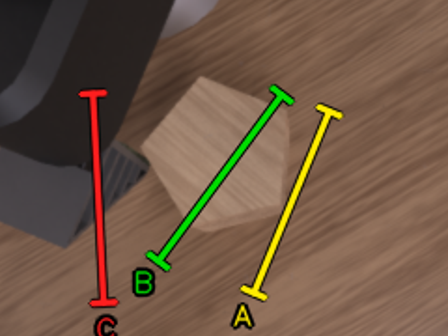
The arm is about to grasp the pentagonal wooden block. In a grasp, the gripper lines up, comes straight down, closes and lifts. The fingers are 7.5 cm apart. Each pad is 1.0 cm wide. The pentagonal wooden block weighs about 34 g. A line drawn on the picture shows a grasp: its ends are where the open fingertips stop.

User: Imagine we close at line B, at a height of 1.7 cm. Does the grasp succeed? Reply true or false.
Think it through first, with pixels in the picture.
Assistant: Open fingertips: (158, 261) and (281, 94)
Way in: clear.
The fingers overlap it by 1.6 cm from their tips.
Width at the pads: 4.8 cm
Once gripped, the pads press on it about 5° from head-on.
Weight: about 34 g
Center of mass: (226, 161), 0.2 cm horizontally from the middle of where it's gripped
The pads can hold that.
Answer: true
